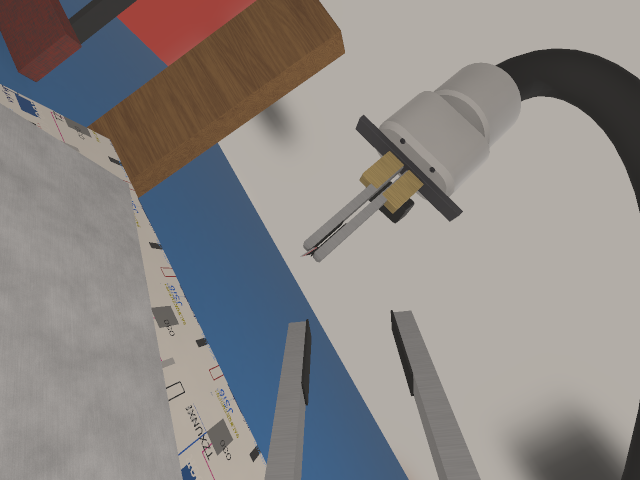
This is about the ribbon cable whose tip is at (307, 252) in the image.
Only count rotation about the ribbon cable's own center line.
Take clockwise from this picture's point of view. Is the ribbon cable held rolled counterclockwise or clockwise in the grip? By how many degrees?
12° clockwise
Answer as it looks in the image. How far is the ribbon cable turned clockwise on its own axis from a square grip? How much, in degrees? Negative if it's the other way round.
12
